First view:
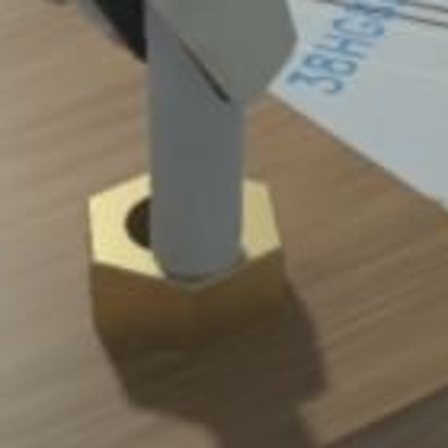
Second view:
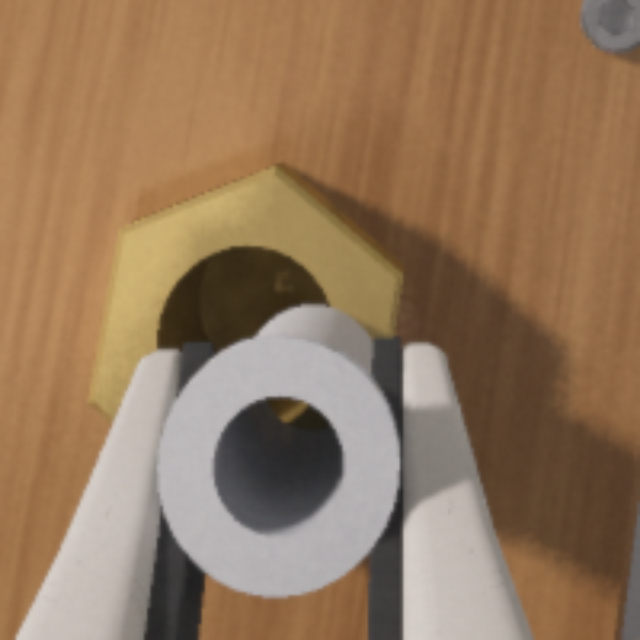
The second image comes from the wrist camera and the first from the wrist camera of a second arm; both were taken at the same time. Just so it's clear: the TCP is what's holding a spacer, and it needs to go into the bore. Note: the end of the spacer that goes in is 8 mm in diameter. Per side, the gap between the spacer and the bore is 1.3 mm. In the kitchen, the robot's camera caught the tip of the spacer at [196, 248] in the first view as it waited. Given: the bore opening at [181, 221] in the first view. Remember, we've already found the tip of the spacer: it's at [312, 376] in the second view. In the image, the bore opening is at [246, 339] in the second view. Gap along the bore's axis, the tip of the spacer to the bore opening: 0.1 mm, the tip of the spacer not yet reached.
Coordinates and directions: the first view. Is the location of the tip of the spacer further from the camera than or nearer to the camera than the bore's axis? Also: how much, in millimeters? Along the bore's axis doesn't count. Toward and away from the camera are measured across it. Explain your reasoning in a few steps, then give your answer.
Leading end at [196, 248], bore at [181, 221]
Gap along the axis ≈ 0.1 mm
Pushed straight in, it lands at [196, 249]
Its miss has a component of 28.2 px nearer to the camera
Scale that way ≈ 6.65 px/mm
Offset = 28.2 / 6.65 = 4.2 mm
Final answer: 4.2 mm nearer
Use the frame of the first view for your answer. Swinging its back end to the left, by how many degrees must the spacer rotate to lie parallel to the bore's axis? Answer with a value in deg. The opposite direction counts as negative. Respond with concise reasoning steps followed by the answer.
Leading end at [196, 248]
10 mm back along its center line: [196, 152]
If it were straight, that would be at [196, 152]
The difference has a component of 0.0 px to the right
At about 12.03 px/mm, that's 0.0 / 12.03 = 0.0 mm
Its back end leans asin(0.0 / 10) = 0° that way
Final answer: 0
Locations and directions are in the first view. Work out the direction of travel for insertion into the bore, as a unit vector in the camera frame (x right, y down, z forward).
[0.13, 0.72, 0.68]
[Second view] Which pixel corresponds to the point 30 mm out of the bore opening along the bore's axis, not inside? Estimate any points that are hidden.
[199, 405]
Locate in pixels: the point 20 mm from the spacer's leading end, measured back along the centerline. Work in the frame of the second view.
[294, 423]
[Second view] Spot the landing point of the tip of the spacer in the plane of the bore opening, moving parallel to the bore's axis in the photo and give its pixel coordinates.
[312, 376]
